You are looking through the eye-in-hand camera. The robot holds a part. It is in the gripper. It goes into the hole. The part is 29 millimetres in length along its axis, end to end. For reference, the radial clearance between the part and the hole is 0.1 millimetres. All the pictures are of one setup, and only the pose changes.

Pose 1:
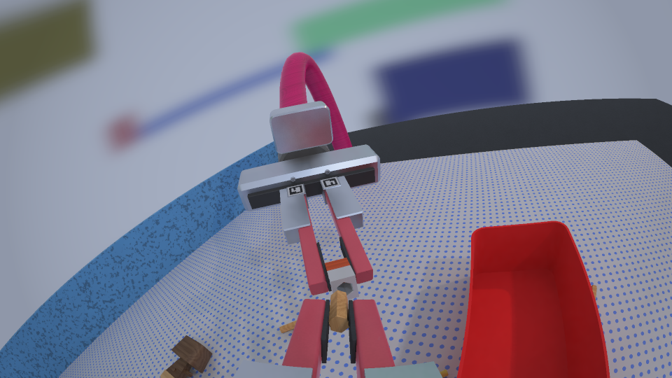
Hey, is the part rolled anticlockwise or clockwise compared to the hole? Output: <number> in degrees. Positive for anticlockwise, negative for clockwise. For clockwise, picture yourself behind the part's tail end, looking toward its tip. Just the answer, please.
1

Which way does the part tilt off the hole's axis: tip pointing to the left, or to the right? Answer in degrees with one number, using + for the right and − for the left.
8
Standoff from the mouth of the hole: 6 mm

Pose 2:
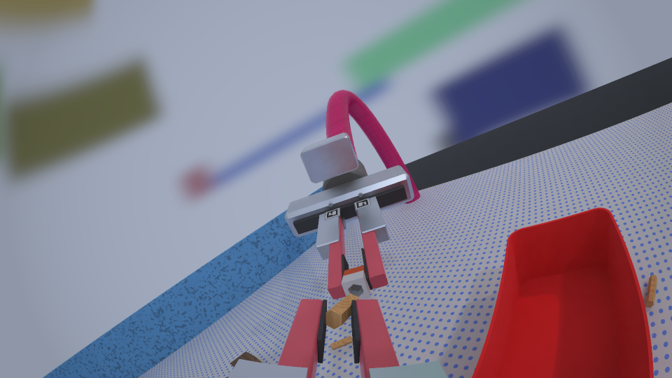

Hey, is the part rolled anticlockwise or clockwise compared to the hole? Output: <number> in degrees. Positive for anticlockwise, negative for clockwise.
-10

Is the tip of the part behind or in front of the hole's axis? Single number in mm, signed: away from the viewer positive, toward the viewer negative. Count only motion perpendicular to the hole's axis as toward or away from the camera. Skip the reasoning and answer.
-4

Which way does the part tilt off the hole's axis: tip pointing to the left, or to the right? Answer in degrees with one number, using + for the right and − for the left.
14
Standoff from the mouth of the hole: 21 mm

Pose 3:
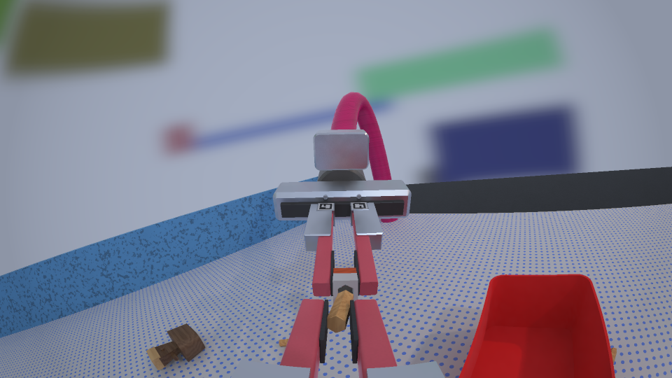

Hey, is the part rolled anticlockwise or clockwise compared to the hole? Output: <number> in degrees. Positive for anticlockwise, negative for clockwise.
-1

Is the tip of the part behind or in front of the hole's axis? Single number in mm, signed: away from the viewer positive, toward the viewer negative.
0

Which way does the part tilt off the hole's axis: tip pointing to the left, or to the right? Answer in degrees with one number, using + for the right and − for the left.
10
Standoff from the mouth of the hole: 6 mm
